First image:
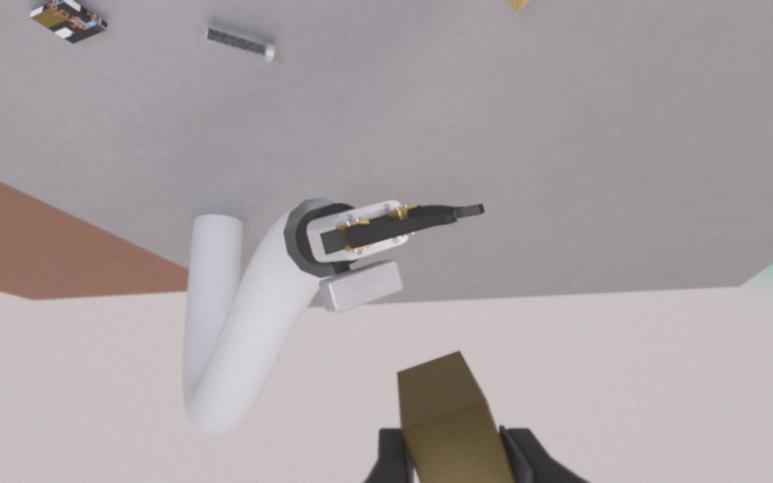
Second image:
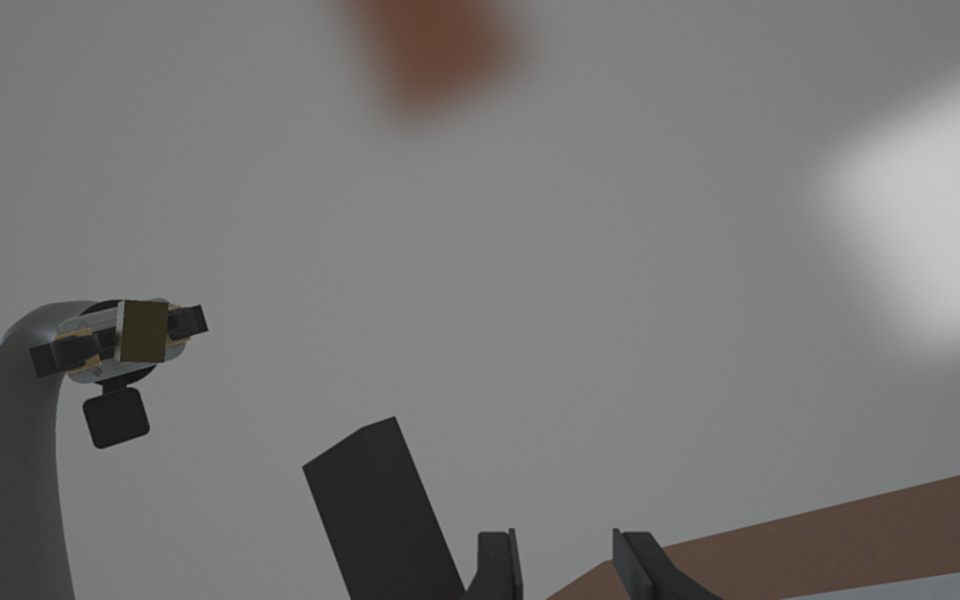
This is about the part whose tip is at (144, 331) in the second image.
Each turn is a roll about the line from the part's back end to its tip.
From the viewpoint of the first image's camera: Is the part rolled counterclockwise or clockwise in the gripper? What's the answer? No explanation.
counterclockwise
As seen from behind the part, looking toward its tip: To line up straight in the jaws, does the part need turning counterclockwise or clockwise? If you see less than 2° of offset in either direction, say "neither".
clockwise
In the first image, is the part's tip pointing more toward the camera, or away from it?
away
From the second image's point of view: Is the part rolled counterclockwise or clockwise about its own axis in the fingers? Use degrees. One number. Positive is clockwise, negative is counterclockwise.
19
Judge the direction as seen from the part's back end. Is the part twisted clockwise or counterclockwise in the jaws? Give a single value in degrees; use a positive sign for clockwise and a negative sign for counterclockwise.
-19
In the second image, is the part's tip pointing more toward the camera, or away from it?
toward
